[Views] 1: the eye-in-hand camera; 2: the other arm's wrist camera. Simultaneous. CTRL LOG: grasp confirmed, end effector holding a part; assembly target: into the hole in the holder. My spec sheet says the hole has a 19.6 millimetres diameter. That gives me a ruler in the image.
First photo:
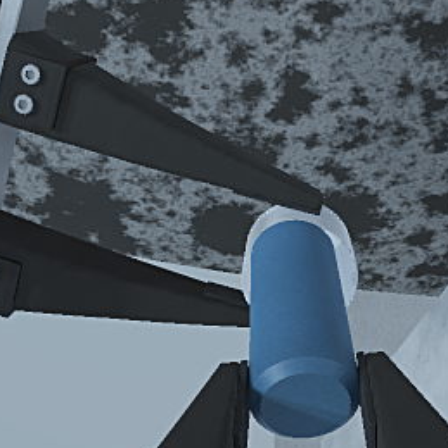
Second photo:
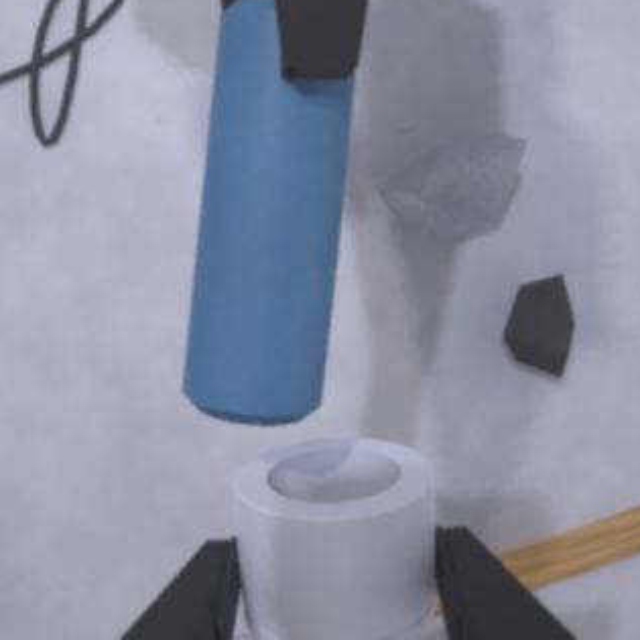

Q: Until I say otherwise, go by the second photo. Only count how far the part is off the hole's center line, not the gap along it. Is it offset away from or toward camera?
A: Toward
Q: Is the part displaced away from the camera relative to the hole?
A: No
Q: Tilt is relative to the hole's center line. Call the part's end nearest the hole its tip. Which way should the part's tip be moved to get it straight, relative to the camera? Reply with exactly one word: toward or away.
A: away
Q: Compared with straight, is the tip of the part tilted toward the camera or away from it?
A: The tip is tilted 4° toward the camera.
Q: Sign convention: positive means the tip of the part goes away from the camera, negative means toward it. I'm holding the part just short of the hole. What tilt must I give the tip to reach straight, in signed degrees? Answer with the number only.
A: 4
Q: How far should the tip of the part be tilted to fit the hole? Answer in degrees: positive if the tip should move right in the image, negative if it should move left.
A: +9°
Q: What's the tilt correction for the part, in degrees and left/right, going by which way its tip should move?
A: 9° right
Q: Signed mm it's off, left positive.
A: 11.1 mm
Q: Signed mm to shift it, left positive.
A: -11.1 mm
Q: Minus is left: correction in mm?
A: 11.1 mm
